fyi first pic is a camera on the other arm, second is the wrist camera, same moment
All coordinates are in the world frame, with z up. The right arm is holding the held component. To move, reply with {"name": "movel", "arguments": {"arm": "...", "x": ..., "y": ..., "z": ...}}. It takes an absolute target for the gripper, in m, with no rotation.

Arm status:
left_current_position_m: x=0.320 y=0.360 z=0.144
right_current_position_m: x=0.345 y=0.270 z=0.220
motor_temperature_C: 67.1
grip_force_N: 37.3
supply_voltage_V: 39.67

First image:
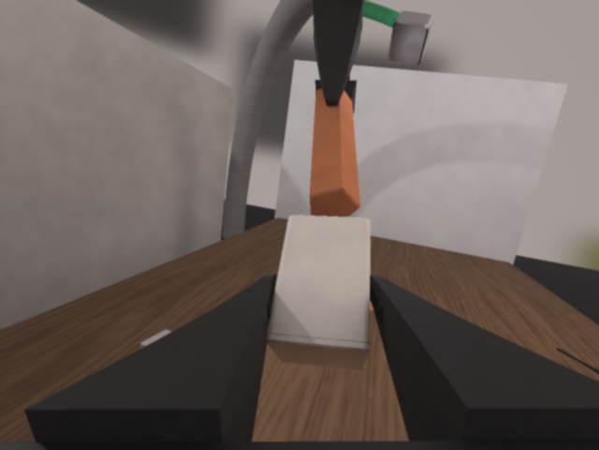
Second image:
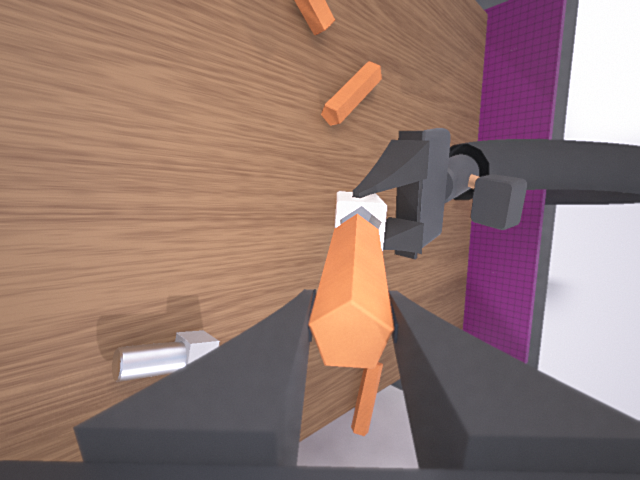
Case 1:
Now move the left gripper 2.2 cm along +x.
{"name": "movel", "arguments": {"arm": "left", "x": 0.342, "y": 0.360, "z": 0.144}}
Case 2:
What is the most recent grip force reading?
37.3 N
